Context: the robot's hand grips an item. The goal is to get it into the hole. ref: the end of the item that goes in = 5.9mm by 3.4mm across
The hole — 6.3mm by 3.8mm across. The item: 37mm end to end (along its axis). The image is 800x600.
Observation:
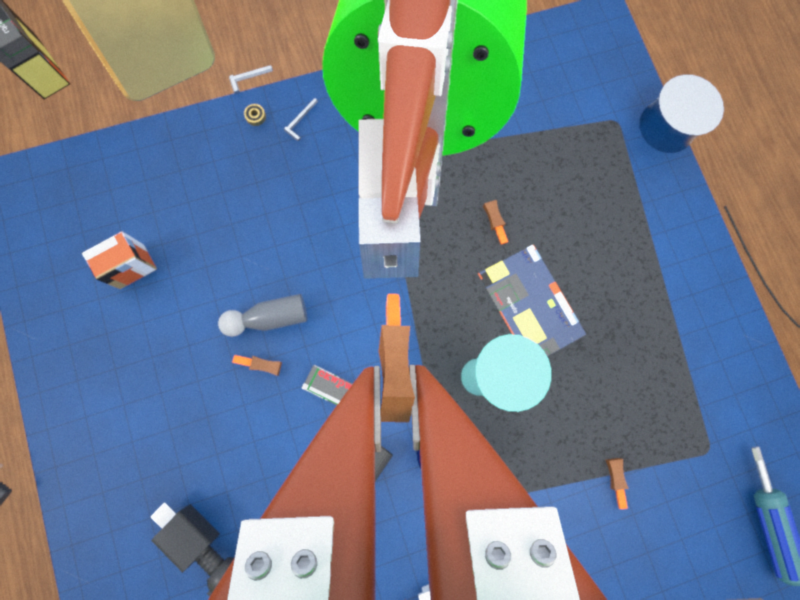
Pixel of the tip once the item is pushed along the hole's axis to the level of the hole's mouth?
(391, 269)
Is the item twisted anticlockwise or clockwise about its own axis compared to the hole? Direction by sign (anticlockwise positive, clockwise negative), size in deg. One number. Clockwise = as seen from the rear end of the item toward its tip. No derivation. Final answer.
-7.0
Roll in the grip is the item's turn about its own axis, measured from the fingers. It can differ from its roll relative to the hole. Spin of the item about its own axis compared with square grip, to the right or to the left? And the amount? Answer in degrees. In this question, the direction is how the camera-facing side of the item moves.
Right, 7.0 degrees
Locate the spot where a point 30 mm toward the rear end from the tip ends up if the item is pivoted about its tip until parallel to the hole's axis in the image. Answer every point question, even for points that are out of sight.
(396, 402)
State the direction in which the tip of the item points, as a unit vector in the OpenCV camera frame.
[-0.04, -0.71, 0.70]
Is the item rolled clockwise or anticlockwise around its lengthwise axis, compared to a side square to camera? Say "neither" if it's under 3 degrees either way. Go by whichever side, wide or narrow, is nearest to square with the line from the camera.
Clockwise
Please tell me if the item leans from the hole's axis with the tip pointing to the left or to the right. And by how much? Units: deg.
0.0 degrees
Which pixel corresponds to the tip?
(392, 300)
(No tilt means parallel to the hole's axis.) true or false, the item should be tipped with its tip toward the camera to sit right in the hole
true
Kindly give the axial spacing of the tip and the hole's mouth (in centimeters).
1.1 cm
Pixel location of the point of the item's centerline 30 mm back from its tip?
(395, 387)
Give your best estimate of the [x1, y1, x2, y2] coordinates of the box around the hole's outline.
[383, 255, 397, 267]
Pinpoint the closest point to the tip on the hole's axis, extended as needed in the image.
(391, 293)
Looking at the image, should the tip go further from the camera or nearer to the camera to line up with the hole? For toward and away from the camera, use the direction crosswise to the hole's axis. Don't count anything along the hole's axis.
Nearer
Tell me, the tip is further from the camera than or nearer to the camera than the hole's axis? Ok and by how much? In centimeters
Further, 0.5 cm
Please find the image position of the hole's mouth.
(390, 261)
